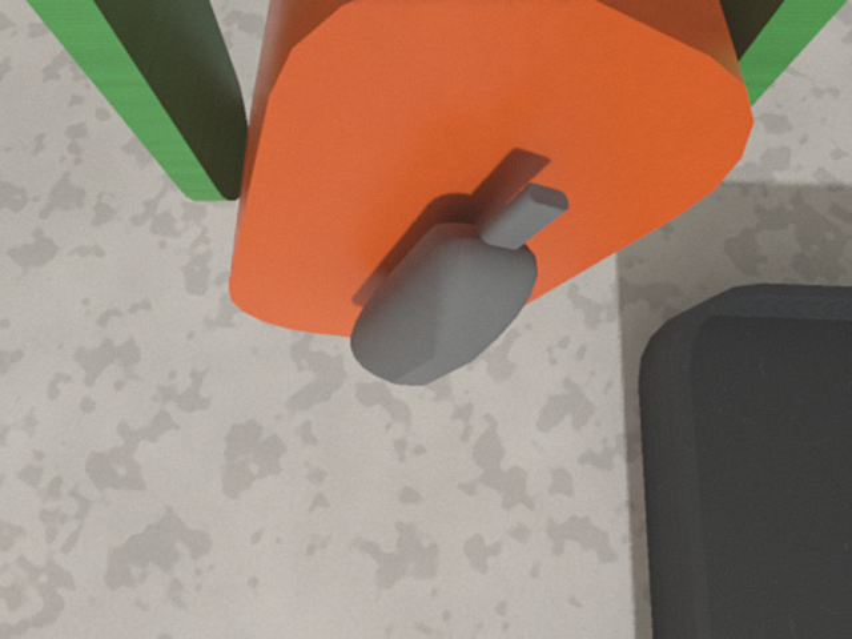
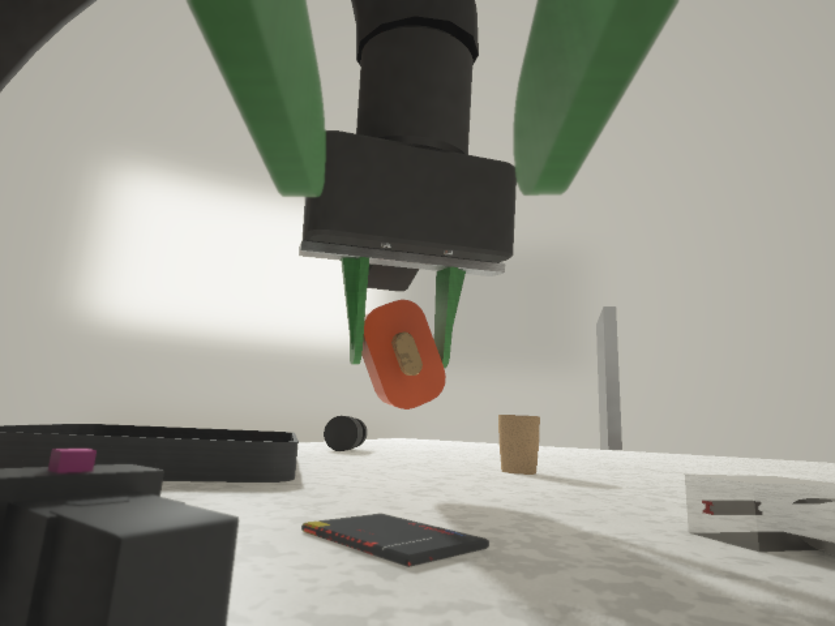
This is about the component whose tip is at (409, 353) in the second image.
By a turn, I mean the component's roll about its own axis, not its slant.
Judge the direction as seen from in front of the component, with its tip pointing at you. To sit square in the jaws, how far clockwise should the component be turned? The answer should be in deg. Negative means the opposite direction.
23
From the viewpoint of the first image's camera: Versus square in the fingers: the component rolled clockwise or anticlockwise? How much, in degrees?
clockwise, 23 deg
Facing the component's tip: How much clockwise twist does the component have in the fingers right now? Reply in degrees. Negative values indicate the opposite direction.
-23
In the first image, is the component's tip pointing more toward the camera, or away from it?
away
